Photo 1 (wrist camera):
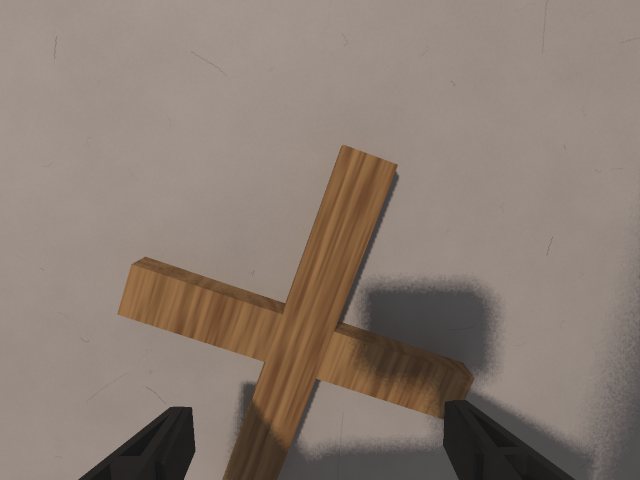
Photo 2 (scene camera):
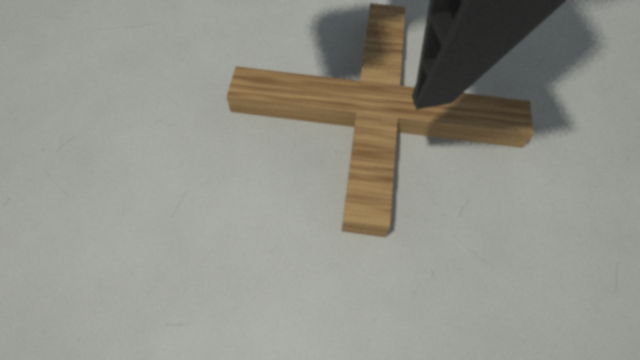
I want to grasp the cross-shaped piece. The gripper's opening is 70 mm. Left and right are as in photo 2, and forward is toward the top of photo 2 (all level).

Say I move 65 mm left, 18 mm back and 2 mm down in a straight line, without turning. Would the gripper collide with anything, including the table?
No
